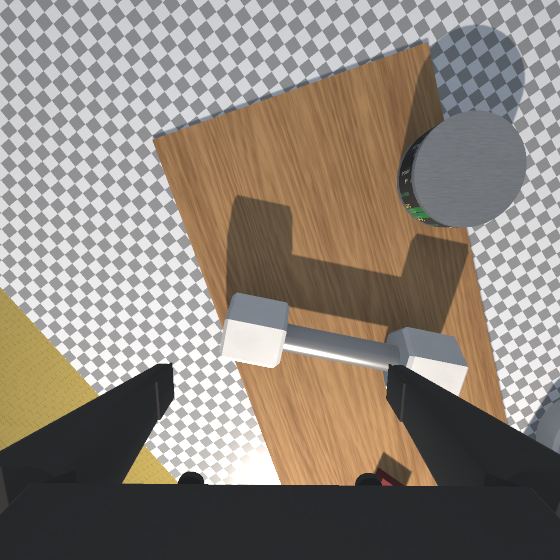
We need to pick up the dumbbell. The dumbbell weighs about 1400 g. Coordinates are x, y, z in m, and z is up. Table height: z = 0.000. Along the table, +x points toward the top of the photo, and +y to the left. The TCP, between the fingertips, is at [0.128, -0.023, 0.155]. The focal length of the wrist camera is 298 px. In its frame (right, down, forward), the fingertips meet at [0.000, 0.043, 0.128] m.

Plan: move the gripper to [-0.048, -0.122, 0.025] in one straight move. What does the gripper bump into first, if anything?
Nothing

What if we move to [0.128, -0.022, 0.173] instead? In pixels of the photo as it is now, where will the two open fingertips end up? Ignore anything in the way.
[154, 403] and [401, 405]

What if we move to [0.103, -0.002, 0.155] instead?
[131, 432] and [337, 433]

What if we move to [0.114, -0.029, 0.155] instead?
[189, 409] and [398, 411]

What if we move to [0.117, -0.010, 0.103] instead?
[184, 354] and [335, 355]
